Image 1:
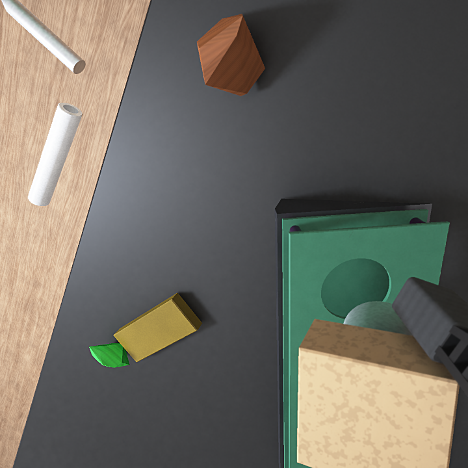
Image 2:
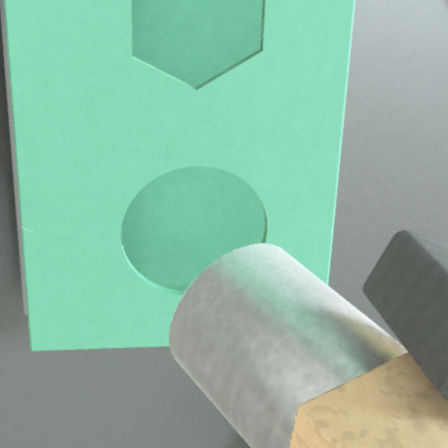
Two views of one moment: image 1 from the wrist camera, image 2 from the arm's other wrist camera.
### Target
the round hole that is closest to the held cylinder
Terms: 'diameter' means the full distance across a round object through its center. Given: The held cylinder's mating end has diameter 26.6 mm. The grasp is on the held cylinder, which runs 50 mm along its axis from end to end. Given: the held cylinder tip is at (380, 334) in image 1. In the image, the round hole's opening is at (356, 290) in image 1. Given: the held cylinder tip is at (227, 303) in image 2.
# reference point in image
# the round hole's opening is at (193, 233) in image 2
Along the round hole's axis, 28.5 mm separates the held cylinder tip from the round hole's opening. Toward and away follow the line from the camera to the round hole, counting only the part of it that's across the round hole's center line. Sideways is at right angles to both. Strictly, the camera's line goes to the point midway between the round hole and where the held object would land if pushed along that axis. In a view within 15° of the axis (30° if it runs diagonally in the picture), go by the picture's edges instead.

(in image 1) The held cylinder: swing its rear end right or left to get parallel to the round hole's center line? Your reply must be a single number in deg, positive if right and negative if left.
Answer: 17

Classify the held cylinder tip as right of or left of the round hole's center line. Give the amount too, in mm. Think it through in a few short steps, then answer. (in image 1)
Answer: Tip at (380, 334), round hole at (356, 290)
Gap along the axis ≈ 28.5 mm
Pushed straight in, it lands at (353, 292)
Its miss has a component of 3.4 px left
Scale that way ≈ 2.33 px/mm
Offset = 3.4 / 2.33 = 1.5 mm
Answer: 1.5 mm left

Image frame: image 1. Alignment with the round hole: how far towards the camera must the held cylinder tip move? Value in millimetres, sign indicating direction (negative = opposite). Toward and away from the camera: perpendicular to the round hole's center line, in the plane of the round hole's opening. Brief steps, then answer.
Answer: Image 1: tip at (380, 334), round hole at (356, 290)
Image 2: tip at (227, 303), round hole at (193, 233)
Let g be the gap along the axis, d the offset away from image 1's camera, and s the offset to the right in image 1
s ≈ -1.4 mm
In image 1 it looks 17.7 mm out along the axis: 0.6 g + 0.8 d + 0.01 s = 17.7
In image 2 it looks 13.3 mm out along the axis: 0.5 g - 0.85 d + 0.19 s = 13.3
Solving: g = 28.5 mm, d = 0.8 mm
Answer: 0.8

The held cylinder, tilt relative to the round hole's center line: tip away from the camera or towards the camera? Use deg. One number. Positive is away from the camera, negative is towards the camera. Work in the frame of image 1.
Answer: 23
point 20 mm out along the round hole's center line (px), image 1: (374, 317)
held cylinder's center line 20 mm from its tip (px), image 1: (376, 363)
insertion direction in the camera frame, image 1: [-0.03, -0.37, 0.93]
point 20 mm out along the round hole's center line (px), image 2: (212, 284)
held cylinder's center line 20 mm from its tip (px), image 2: (311, 384)
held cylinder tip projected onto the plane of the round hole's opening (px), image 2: (198, 227)

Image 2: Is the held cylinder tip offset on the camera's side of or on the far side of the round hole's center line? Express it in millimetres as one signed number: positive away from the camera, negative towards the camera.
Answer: -1.0

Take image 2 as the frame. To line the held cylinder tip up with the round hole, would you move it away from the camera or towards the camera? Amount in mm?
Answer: 1.0 mm away
